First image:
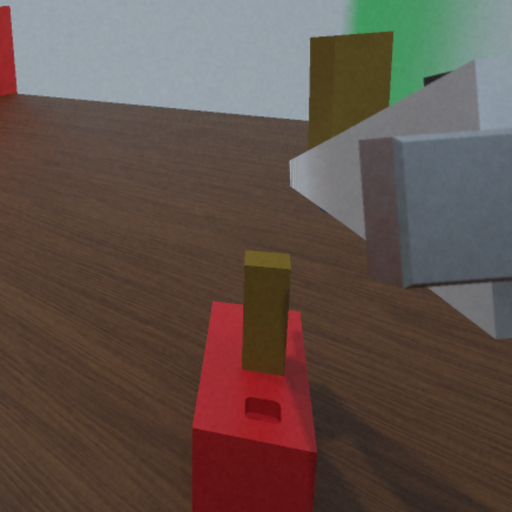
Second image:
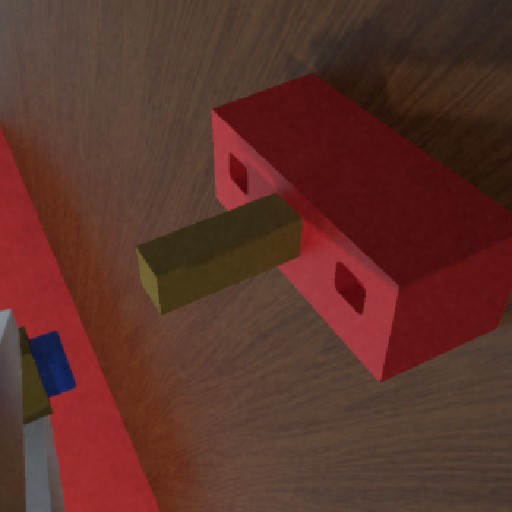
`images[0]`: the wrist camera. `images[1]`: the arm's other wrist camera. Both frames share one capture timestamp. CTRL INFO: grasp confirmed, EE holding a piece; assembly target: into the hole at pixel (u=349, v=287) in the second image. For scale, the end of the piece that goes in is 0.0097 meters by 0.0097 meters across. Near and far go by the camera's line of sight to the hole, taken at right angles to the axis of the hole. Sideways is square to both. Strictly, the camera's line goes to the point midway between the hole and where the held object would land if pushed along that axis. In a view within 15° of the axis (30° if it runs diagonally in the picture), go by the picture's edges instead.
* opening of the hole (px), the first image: (262, 409)
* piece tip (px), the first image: (343, 211)
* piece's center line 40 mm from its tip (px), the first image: (349, 59)
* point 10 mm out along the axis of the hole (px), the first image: (264, 382)
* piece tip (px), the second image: (66, 357)
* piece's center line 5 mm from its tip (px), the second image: (43, 366)
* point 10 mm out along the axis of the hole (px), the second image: (312, 303)
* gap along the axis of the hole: 68 mm
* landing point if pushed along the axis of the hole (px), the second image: (359, 235)
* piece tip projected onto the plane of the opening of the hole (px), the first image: (325, 423)
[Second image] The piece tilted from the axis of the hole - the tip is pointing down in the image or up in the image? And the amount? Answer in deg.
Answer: down, 2 degrees
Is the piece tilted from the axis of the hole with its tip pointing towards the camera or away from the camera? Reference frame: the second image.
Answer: towards
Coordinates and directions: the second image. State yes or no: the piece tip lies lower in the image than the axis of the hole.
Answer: no
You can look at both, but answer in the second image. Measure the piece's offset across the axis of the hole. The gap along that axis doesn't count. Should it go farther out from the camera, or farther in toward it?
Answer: Farther out from the camera, 15 mm.
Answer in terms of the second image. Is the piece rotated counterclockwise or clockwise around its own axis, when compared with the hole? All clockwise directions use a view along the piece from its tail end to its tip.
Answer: counterclockwise
